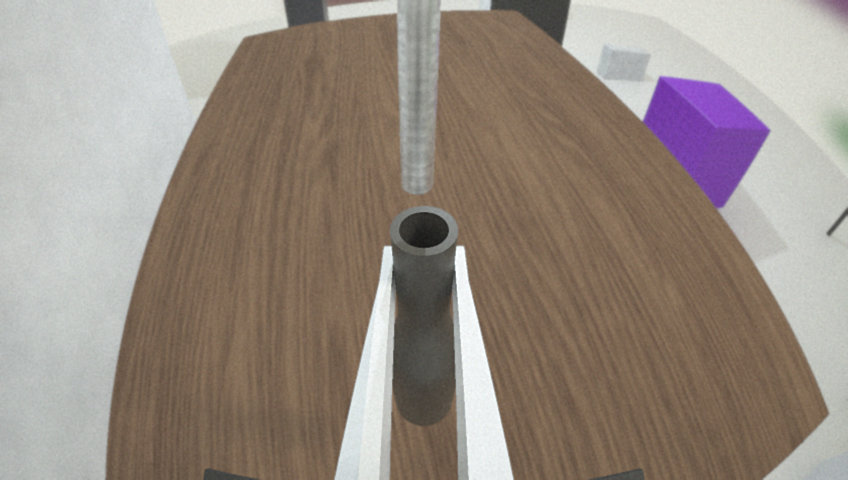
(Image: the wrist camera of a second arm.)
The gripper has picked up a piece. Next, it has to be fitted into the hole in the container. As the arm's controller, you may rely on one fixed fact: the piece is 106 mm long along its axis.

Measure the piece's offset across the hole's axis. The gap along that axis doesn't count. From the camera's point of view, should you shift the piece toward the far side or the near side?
The near side

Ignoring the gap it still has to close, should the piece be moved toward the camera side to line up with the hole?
Yes

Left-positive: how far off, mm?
1 mm

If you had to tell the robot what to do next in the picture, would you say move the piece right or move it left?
I'd say move it right.
